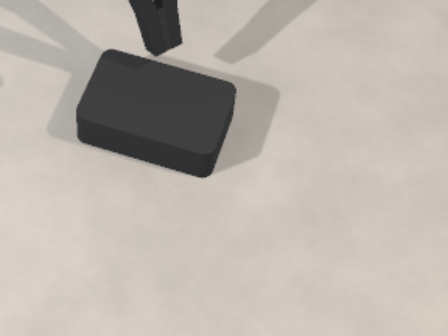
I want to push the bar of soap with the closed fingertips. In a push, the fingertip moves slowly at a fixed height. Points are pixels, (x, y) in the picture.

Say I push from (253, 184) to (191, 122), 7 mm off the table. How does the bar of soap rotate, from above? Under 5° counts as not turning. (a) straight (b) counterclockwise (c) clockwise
b
